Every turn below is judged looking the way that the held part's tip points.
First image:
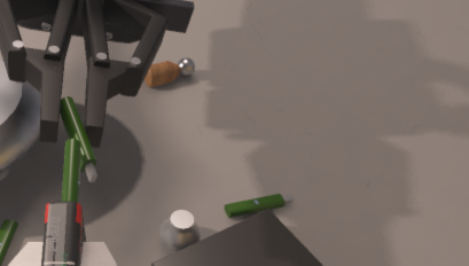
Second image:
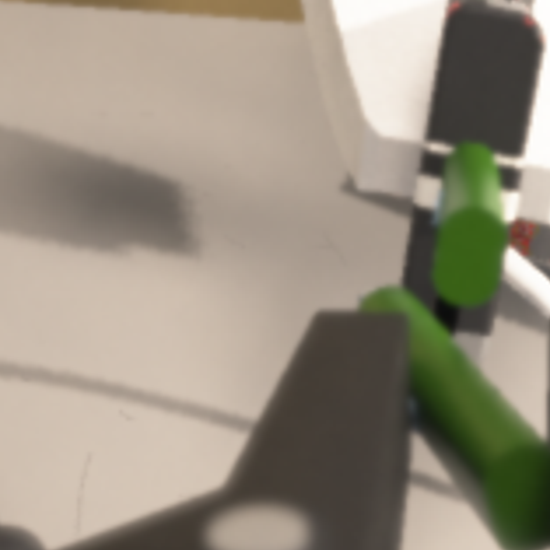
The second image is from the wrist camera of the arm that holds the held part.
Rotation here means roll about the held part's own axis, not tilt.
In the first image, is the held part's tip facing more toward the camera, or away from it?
toward
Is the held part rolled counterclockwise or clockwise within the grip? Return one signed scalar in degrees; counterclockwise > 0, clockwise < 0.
13
